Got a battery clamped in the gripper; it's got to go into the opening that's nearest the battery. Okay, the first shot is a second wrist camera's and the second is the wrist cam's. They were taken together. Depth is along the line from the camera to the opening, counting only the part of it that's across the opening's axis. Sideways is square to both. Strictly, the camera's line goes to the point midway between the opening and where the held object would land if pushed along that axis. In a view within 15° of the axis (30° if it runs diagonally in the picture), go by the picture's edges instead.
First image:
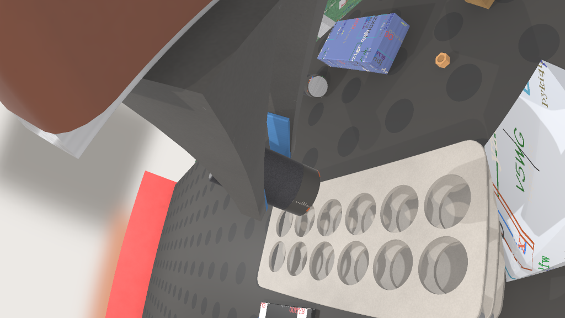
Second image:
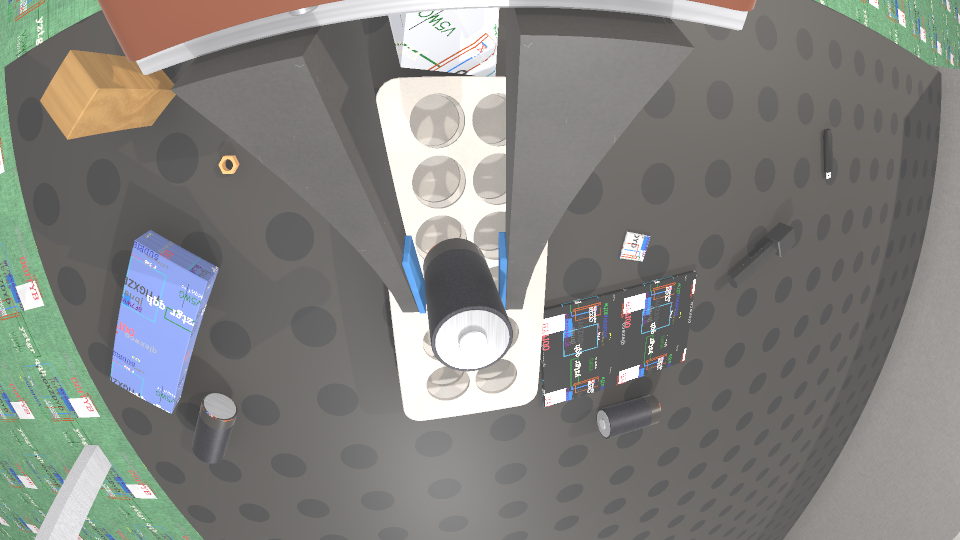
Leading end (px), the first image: (307, 192)
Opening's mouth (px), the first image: (359, 213)
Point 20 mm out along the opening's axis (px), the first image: (335, 204)
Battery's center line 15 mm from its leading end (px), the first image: (282, 182)
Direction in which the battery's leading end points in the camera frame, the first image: [0.88, 0.38, 0.29]
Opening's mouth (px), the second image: (441, 240)
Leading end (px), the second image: (454, 266)
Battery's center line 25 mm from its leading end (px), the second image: (462, 298)
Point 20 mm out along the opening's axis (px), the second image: (447, 253)
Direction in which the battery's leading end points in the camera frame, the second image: [-0.16, -0.47, 0.87]
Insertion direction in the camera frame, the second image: [-0.23, -0.37, 0.90]
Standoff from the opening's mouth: 0.0408 m
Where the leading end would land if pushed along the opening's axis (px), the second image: (440, 237)
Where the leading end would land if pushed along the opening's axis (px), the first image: (361, 212)

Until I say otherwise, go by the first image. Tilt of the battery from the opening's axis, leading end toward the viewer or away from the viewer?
Toward

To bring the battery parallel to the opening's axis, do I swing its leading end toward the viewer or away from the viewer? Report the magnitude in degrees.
7° away

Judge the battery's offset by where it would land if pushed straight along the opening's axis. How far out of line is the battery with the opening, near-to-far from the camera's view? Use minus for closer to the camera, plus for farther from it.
-1.5 mm

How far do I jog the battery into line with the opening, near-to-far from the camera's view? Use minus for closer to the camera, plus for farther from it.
+1.5 mm
